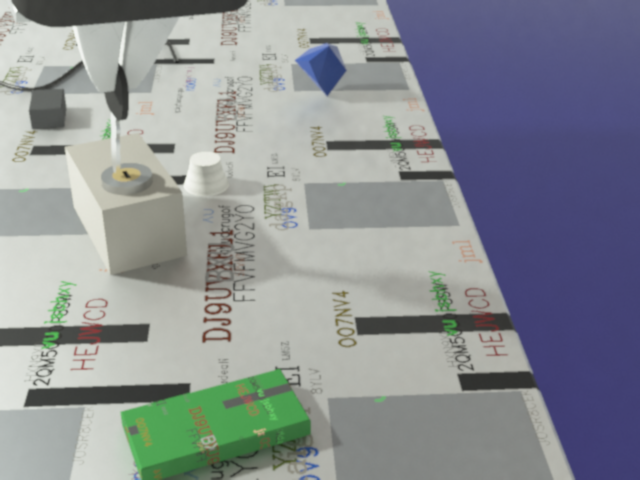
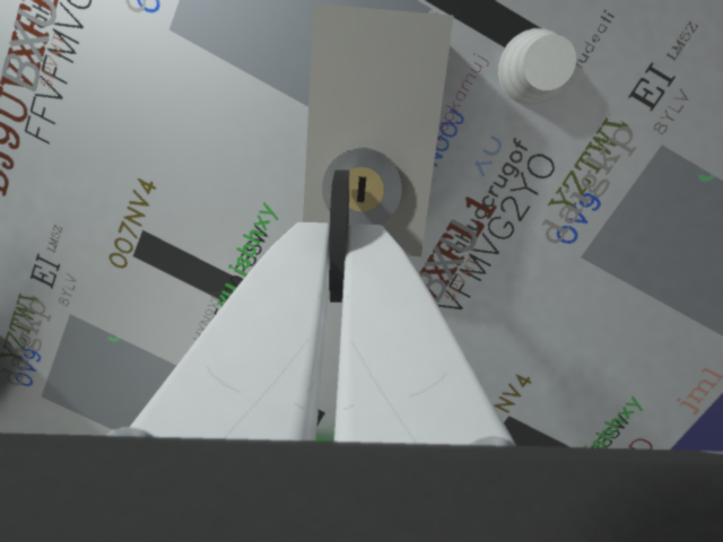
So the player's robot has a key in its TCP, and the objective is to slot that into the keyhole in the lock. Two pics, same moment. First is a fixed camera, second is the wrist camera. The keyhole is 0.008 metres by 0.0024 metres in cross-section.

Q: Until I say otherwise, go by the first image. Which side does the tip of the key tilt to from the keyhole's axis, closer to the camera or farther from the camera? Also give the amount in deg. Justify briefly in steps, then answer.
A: If it were straight, the key would be seen about 62° from end-on
It's seen about 58° from end-on
Its rear end leans 62 - 58 = 4° closer to the camera, so its tip points farther from the camera
Final answer: Farther, 4 degrees

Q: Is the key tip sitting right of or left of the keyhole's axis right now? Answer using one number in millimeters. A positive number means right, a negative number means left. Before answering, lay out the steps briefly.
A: Tip at (116, 171), keyhole at (126, 174)
Gap along the axis ≈ 2.1 mm
Pushed straight in, it lands at (116, 175)
Its miss has a component of 9.6 px left
Scale that way ≈ 2.08 px/mm
Offset = 9.6 / 2.08 = 4.6 mm
Final answer: -4.6

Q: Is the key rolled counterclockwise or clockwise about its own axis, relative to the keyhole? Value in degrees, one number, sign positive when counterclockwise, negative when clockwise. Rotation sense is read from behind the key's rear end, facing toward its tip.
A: 3
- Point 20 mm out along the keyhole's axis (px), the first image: (122, 138)
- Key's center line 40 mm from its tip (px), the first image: (115, 98)
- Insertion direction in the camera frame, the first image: [-0.02, 0.84, 0.54]
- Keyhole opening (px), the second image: (361, 189)
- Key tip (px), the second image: (346, 186)
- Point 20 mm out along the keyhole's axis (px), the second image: (356, 200)
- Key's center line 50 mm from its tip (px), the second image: (339, 243)
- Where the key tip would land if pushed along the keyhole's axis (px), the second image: (347, 185)

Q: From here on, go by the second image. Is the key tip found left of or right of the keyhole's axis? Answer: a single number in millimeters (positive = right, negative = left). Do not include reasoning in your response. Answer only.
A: -4.5
